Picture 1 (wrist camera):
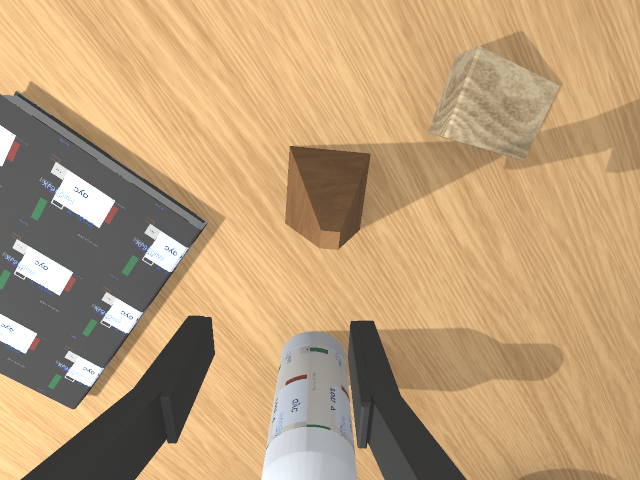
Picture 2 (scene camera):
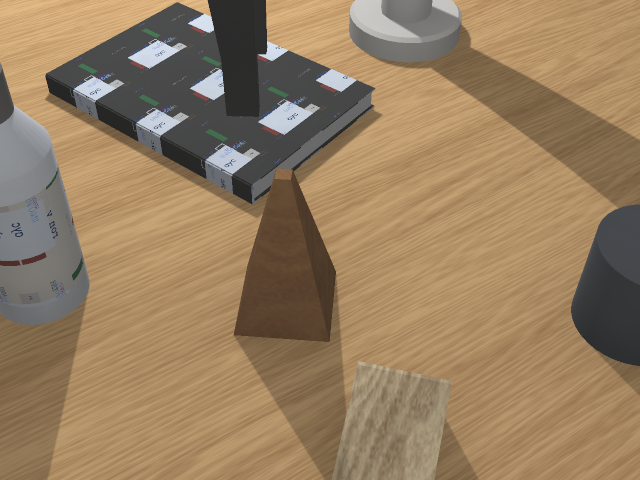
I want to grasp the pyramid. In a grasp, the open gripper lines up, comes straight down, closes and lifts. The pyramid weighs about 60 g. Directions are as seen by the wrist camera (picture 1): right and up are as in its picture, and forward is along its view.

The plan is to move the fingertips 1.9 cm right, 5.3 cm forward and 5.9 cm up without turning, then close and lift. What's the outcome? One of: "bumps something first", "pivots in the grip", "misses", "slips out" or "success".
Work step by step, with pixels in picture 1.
Open fingertips: (288, 176) and (379, 179)
Their height above the table: 6.6 cm
Way in: clear.
Between the pads: nothing. They close 0.3 cm to the side of it.
Answer: misses

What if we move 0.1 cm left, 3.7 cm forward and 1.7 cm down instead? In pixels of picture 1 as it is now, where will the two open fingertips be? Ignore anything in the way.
(238, 351) and (339, 354)

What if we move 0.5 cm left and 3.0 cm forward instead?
(224, 314) and (330, 317)

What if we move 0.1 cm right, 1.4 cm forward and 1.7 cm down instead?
(227, 371) and (346, 374)

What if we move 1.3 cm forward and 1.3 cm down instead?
(225, 361) and (345, 365)

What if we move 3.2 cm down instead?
(213, 438) and (348, 442)

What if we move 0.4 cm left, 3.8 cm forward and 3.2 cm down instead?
(231, 386) and (331, 389)

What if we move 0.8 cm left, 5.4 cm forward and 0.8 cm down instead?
(233, 319) and (322, 321)
